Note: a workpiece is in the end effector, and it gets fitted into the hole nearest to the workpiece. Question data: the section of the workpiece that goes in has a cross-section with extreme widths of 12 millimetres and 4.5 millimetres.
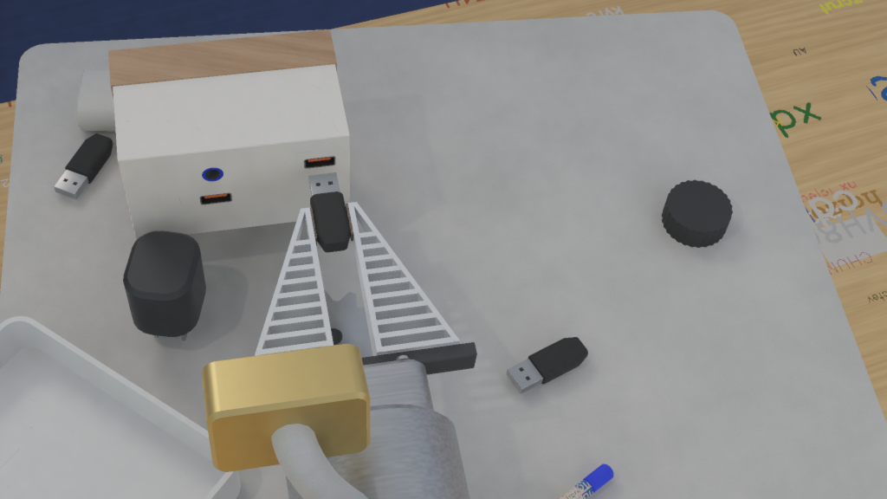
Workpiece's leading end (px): (322, 176)
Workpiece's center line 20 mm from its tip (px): (329, 213)
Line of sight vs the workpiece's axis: 51 degrees
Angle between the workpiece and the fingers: 5 degrees
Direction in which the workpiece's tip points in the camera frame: [-0.20, -0.80, 0.57]
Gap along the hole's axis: 8.3 mm
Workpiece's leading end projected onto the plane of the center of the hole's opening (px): (319, 162)
